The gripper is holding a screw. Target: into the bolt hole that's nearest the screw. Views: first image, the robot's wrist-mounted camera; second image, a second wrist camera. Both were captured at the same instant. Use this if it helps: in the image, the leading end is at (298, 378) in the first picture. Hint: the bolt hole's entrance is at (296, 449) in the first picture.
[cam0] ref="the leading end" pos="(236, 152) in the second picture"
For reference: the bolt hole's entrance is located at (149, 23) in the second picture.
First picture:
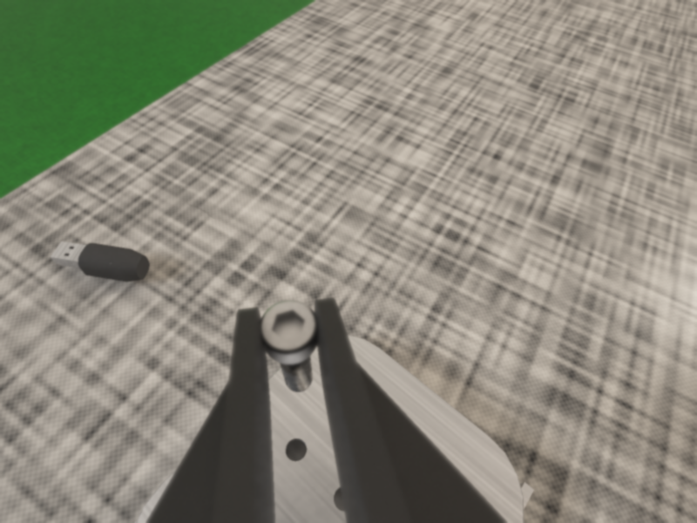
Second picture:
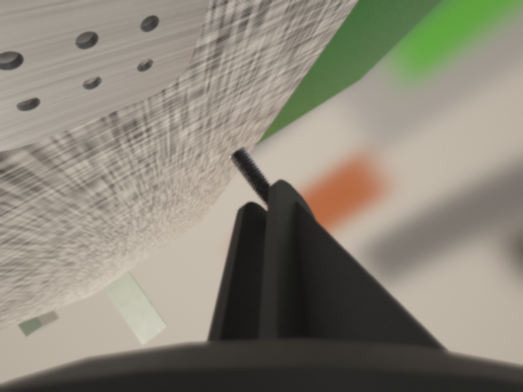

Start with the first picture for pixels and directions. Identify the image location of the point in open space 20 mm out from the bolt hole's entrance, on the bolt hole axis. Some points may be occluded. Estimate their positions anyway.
(293, 431)
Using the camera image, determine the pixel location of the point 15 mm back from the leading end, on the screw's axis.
(293, 353)
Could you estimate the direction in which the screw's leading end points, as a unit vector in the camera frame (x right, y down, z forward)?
[-0.04, 0.54, 0.84]
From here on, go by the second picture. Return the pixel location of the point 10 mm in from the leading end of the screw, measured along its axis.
(255, 178)
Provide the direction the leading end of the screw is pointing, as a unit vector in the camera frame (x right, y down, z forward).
[-0.59, -0.81, 0.07]
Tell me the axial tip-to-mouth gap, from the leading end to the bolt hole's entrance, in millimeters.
45
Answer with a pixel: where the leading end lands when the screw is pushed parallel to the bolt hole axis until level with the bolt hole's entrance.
(152, 34)
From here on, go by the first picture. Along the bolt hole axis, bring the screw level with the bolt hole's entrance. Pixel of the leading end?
(303, 433)
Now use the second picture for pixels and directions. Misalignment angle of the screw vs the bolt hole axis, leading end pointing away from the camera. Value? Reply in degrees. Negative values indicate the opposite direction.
3
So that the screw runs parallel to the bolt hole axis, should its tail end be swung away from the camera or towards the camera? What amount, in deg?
3° away
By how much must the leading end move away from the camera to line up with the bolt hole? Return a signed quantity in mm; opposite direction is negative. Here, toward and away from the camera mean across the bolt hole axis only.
-5
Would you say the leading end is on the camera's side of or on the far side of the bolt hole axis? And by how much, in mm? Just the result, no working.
5 mm to the far side
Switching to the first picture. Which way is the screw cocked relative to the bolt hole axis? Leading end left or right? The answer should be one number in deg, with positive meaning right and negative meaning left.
1
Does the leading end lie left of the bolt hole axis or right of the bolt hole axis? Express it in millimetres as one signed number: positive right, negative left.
2
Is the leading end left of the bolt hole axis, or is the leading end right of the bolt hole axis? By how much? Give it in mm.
2 mm right
